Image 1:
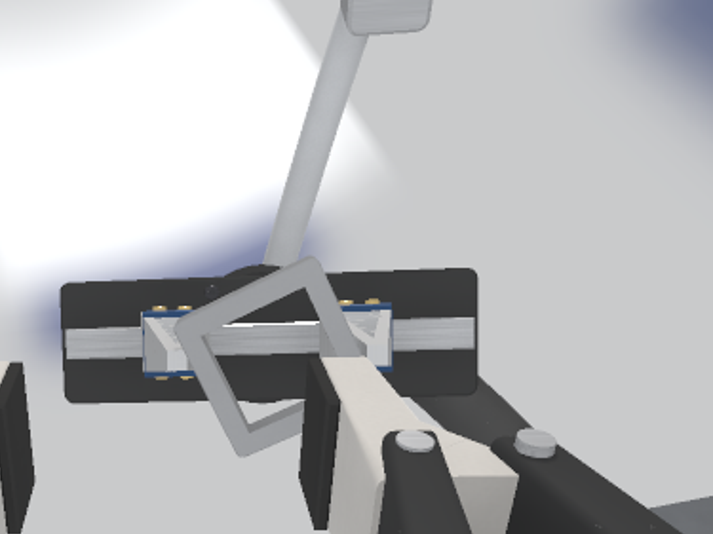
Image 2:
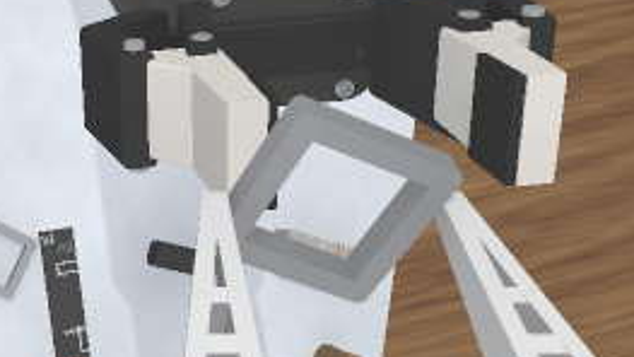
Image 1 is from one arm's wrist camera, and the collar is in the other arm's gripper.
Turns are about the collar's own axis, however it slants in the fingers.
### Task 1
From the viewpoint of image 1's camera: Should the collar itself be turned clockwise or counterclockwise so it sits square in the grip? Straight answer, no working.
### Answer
Clockwise
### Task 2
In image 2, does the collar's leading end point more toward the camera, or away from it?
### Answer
Away
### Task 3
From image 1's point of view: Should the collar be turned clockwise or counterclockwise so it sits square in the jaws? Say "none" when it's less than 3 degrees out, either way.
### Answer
Clockwise
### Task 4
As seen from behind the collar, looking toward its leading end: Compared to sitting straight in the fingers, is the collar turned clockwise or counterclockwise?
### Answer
Clockwise
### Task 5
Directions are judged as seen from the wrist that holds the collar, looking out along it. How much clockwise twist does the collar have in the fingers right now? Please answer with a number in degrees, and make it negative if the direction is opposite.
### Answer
24
